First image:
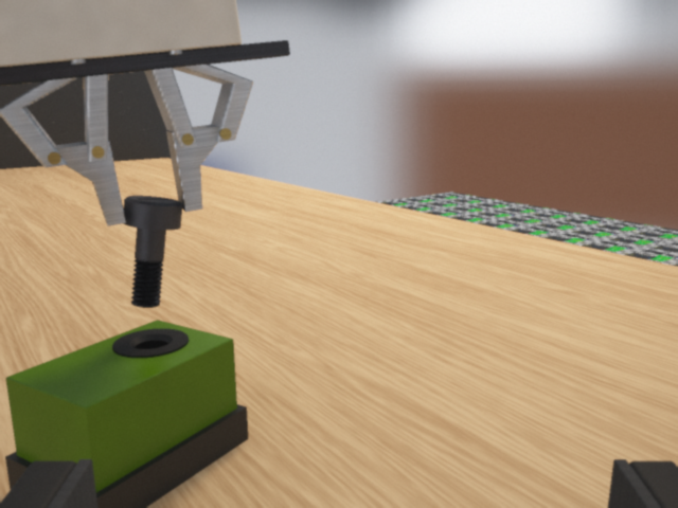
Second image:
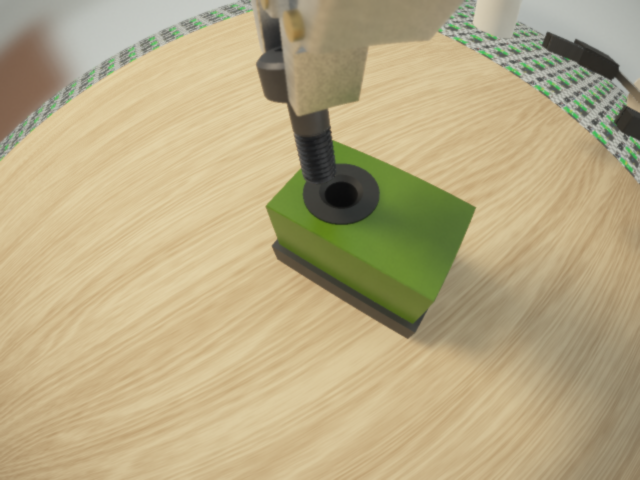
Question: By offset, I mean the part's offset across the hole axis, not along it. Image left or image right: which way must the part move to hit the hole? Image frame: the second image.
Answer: Image right
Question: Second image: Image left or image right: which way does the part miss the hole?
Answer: Image left
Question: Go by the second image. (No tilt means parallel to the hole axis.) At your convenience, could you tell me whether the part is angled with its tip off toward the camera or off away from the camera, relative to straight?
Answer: Toward
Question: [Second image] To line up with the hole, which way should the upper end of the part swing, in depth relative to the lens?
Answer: Toward the lens
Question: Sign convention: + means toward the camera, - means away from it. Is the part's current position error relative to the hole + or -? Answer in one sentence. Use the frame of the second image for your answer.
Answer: The error is +.
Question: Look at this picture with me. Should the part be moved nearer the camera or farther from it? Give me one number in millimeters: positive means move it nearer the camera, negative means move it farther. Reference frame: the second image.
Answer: -3 mm
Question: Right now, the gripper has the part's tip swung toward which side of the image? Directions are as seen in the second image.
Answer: Right
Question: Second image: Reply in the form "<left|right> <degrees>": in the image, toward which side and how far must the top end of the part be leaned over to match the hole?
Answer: right 4
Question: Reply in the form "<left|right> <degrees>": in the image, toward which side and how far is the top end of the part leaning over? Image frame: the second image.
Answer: left 4
